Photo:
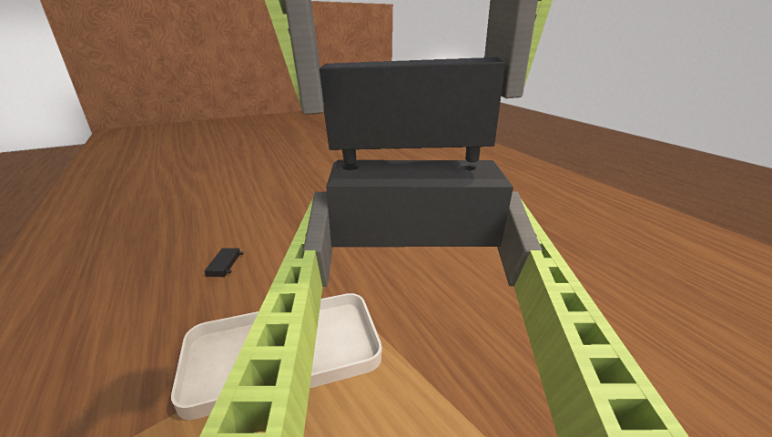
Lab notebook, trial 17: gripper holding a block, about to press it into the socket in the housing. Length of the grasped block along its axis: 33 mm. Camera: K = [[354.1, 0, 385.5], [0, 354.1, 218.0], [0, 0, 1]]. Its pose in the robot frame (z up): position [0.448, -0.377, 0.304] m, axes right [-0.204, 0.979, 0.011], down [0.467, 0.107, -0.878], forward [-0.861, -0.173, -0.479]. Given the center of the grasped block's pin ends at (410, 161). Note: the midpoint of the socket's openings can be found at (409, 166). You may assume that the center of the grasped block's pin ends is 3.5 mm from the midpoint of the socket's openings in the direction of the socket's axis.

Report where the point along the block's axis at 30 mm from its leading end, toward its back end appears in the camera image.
(410, 74)

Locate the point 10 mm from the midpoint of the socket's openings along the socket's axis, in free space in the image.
(410, 141)

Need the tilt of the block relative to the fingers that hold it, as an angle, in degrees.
0 degrees

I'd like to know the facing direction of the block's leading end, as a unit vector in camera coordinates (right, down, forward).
[0.04, 0.84, 0.54]

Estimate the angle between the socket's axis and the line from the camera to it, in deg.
68 degrees

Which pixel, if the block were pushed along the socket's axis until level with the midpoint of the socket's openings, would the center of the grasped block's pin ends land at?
(410, 170)

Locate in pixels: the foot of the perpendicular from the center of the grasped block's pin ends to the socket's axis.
(409, 158)

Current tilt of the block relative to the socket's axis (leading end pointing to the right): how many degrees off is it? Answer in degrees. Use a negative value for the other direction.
3

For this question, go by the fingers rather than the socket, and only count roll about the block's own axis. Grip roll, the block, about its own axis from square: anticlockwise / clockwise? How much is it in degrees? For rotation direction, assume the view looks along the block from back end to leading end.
Clockwise, 11 degrees

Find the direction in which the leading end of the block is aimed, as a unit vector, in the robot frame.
[-0.08, 0.04, -1.00]

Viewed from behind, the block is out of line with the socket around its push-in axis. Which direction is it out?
Clockwise

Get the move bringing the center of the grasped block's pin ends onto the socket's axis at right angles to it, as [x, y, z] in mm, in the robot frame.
[-3.4, -0.9, 0.1]

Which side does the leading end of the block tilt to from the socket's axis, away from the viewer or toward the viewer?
Away

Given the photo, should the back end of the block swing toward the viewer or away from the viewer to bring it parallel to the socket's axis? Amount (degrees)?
Away, 2 degrees

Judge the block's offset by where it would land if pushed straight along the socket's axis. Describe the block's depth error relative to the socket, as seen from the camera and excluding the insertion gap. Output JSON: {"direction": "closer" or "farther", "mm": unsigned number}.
{"direction": "closer", "mm": 3.5}

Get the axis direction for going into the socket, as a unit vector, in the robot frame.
[-0.04, 0.00, -1.00]
